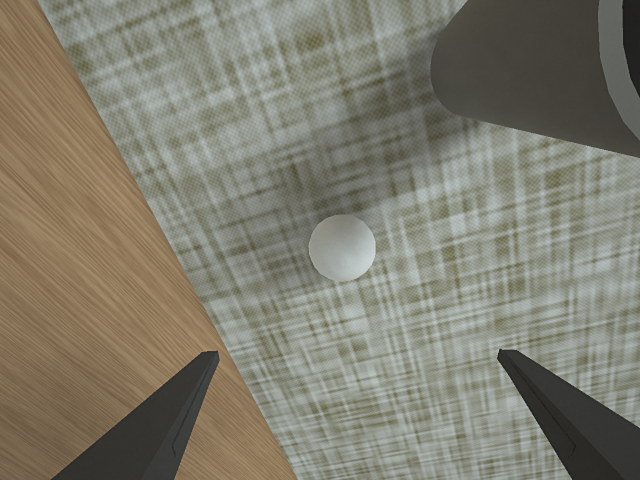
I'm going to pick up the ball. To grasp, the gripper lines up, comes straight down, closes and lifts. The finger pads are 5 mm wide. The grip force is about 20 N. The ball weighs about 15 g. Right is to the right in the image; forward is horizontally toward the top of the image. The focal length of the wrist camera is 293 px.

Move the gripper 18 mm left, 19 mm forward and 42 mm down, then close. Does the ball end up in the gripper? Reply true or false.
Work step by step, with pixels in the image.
Open fingertips: [206, 255] and [418, 252]
Their height above the table: 43 mm
Way in: clear.
Between the pads: nothing. They close 7 mm short of it.
Answer: false
